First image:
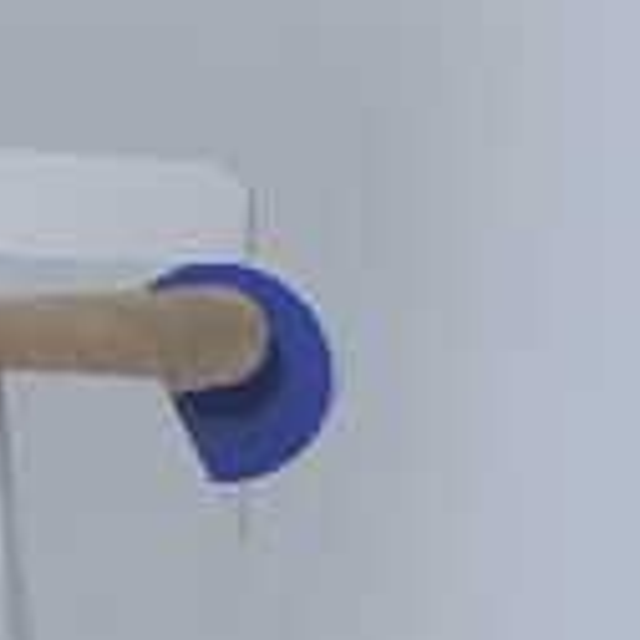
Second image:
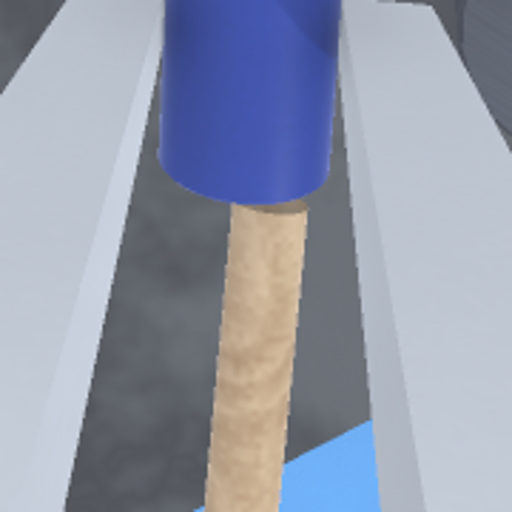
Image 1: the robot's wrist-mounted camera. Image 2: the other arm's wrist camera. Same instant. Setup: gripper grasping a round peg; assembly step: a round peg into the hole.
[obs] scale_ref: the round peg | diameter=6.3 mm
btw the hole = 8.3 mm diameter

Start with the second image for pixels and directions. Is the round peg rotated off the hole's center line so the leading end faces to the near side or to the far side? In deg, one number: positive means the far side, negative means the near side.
12
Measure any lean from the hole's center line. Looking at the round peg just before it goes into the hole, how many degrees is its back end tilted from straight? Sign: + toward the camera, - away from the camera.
+12°
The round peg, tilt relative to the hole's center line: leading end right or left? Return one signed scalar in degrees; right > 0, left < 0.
2
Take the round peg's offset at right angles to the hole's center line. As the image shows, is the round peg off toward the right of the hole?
Yes
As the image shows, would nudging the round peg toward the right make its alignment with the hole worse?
Yes
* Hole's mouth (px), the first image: (218, 372)
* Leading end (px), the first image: (218, 334)
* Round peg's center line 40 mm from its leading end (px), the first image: (27, 358)
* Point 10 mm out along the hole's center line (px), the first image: (215, 376)
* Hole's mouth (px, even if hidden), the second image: (242, 163)
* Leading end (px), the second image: (270, 202)
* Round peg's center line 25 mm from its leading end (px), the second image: (243, 486)
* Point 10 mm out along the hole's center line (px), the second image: (236, 268)
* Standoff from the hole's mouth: 3.3 mm
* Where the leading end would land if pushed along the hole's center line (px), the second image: (272, 166)
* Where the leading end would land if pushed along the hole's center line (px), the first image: (219, 334)
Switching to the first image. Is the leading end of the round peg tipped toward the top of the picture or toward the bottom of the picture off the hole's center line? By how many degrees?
Up, 1 deg
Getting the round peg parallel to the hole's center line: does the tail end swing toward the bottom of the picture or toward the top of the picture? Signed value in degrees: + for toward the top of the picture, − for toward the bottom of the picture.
1
